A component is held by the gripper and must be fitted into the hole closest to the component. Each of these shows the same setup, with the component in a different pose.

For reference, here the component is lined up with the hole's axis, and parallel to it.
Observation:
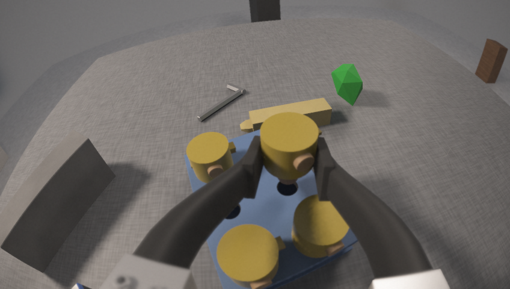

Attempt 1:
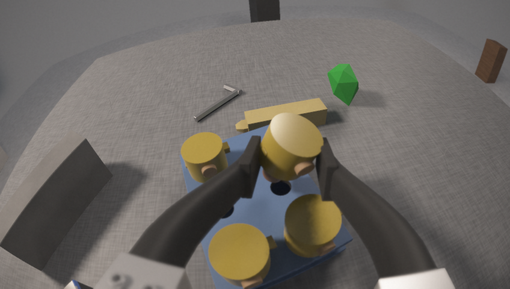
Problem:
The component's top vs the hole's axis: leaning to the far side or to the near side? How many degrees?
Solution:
3 degrees to the near side
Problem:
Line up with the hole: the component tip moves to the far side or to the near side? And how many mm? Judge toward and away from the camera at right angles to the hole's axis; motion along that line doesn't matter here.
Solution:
0.6 mm to the near side
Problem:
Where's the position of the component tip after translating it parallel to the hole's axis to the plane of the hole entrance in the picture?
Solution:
(272, 186)
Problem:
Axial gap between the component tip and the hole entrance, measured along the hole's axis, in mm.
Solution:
12.8 mm

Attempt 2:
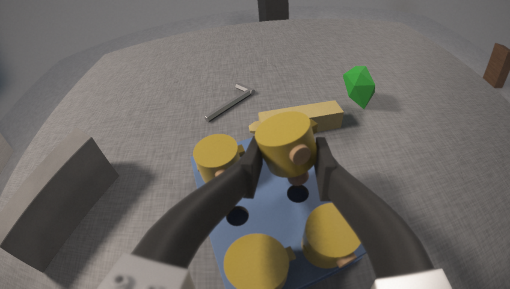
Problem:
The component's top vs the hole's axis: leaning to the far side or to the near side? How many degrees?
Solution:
5 degrees to the far side
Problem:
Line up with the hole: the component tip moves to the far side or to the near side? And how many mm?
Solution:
4.1 mm to the near side
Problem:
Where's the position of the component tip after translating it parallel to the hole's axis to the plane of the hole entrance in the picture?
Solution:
(297, 187)
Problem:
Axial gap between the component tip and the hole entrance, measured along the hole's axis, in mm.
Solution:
10.1 mm

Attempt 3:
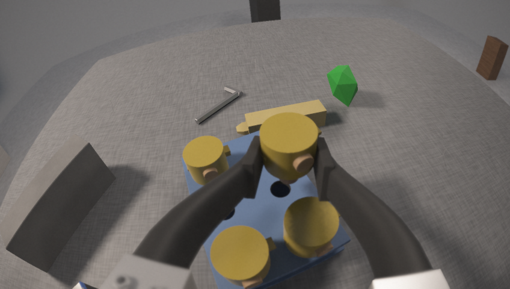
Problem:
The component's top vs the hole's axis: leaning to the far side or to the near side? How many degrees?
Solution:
1 degree to the near side
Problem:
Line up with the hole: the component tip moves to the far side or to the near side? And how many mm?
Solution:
0.9 mm to the far side
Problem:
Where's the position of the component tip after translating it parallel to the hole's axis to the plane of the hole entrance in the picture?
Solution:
(288, 190)
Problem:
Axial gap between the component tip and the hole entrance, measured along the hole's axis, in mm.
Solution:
15.4 mm

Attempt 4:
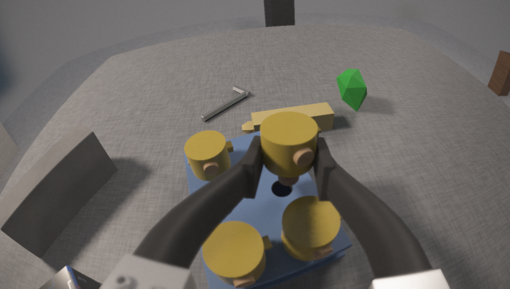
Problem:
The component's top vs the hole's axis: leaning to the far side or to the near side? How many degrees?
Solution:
4 degrees to the far side
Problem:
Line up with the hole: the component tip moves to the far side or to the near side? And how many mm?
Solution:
0.9 mm to the far side
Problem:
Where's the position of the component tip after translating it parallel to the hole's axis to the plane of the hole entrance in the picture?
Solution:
(288, 189)
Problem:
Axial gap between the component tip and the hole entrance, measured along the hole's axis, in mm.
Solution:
11.5 mm
